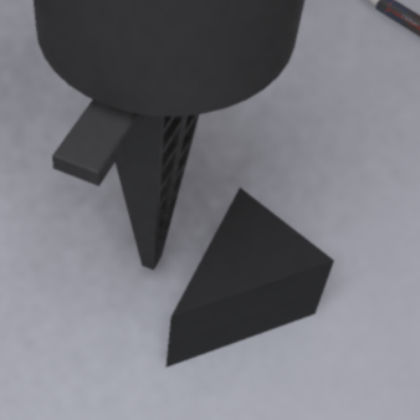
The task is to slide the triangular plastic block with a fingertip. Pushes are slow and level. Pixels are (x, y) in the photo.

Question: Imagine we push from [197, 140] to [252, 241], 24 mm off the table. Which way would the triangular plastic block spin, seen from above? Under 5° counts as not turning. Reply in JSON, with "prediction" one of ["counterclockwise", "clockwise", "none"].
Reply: {"prediction": "clockwise"}
